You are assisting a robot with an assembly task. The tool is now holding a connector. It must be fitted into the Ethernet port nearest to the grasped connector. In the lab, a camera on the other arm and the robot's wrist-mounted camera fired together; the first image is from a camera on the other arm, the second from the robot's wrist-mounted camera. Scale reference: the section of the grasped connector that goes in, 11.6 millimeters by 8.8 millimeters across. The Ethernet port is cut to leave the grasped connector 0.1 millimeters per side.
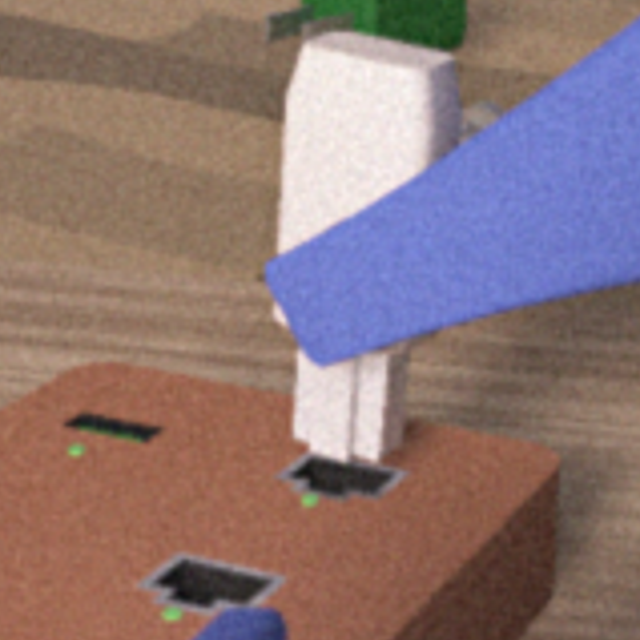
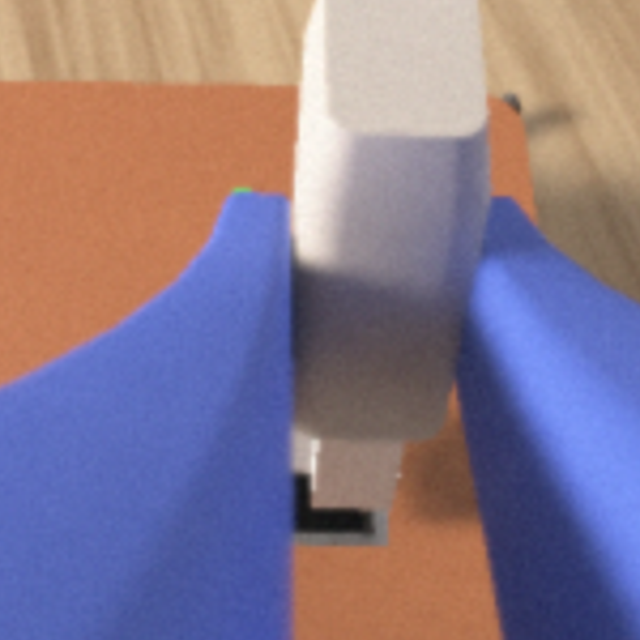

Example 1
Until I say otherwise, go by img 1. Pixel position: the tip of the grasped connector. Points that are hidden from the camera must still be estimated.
(347, 441)
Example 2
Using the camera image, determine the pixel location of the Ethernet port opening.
(342, 475)
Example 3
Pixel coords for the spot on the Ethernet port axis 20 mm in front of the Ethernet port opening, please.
(340, 320)
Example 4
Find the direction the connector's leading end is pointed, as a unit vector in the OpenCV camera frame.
[-0.11, 0.85, 0.52]
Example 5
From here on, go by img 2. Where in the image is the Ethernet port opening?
(332, 476)
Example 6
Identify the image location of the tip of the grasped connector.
(350, 449)
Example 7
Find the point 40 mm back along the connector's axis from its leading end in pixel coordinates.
(393, 124)
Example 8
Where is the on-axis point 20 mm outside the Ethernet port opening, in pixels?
(343, 322)
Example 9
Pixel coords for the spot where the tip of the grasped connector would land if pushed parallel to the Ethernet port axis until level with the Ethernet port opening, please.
(348, 478)
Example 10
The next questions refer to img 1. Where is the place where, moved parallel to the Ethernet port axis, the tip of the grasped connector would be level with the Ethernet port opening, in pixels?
(348, 471)
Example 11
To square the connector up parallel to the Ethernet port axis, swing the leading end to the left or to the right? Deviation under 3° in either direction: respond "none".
right
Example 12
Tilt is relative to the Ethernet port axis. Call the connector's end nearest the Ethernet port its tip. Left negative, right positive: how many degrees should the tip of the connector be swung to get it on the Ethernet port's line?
4.8°
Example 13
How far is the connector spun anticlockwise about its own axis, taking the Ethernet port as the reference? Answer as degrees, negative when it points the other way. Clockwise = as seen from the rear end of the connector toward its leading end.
0.0
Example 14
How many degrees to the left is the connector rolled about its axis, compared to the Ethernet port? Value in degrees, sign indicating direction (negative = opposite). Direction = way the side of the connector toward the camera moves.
0.0
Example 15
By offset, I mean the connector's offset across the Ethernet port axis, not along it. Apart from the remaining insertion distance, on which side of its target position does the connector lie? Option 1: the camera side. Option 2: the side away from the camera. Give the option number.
2
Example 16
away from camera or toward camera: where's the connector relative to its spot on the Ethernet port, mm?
away from camera, 1.1 mm
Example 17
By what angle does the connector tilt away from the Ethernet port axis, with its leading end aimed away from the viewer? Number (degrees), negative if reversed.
1.0
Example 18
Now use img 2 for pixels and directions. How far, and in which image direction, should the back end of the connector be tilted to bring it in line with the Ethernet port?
1.6° to the left
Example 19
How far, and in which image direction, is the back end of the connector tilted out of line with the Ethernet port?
1.6° to the right
